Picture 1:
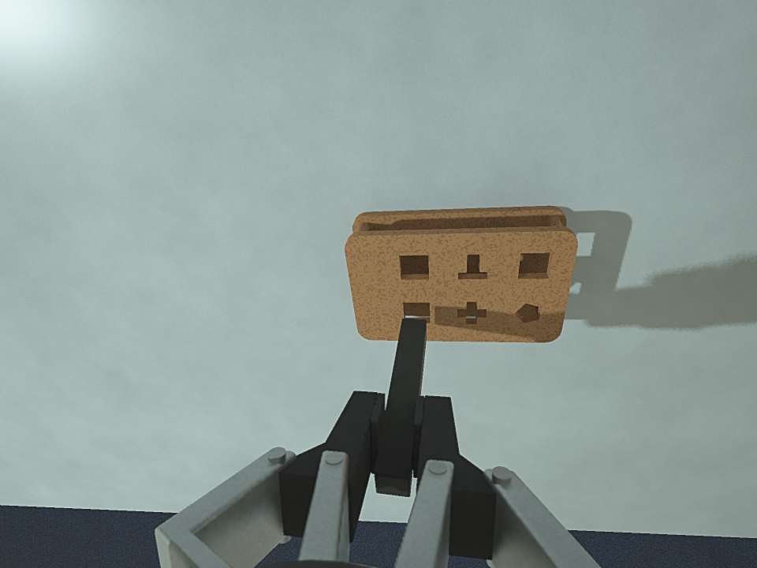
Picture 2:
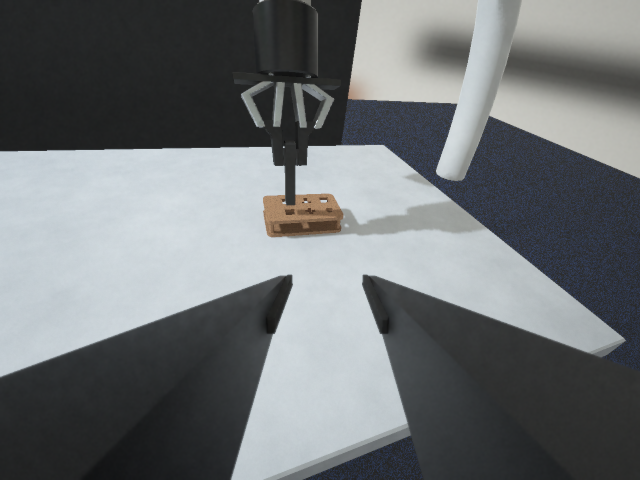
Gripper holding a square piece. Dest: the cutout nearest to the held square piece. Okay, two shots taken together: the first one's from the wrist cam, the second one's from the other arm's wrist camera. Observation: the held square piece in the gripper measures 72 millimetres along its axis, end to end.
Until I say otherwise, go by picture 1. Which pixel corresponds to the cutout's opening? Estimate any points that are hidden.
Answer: [416, 313]

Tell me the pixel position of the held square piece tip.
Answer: [414, 327]

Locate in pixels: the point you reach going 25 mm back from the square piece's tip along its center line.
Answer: [408, 369]

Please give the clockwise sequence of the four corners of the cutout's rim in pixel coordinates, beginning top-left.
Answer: [403, 302], [429, 302], [430, 323], [404, 323]

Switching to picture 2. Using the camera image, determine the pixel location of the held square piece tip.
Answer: [290, 203]

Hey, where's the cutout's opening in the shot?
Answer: [290, 212]

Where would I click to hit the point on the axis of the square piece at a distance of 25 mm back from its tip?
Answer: [290, 184]

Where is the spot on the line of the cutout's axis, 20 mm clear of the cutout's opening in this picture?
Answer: [290, 197]

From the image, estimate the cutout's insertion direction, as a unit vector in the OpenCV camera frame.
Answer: [-0.11, 0.78, 0.62]

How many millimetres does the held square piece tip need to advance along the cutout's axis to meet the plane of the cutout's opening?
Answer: 11.5 mm

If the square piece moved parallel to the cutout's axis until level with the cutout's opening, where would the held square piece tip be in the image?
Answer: [289, 211]

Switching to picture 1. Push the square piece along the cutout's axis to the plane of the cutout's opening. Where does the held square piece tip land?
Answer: [416, 311]

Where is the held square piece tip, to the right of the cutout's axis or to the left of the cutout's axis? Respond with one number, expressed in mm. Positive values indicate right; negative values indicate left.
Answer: -0.4

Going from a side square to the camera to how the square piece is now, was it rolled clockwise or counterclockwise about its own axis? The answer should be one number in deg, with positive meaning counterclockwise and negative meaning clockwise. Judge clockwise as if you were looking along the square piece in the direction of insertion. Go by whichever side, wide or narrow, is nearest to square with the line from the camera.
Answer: 7

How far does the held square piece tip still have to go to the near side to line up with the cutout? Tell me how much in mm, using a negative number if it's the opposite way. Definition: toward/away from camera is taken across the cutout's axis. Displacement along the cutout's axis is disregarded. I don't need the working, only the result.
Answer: -1.0

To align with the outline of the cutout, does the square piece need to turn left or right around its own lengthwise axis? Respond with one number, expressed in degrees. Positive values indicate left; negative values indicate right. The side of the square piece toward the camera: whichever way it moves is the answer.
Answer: 2

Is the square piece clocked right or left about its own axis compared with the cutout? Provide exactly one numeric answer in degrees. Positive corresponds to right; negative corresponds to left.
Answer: 2

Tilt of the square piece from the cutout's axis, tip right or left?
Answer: right

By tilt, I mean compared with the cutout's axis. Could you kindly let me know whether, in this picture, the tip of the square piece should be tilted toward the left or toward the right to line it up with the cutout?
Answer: The tip should be tilted toward the left.

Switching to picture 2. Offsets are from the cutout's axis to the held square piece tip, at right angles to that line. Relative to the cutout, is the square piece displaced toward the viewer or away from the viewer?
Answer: Away from the viewer

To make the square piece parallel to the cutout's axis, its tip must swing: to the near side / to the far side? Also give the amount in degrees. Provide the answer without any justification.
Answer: 0 degrees
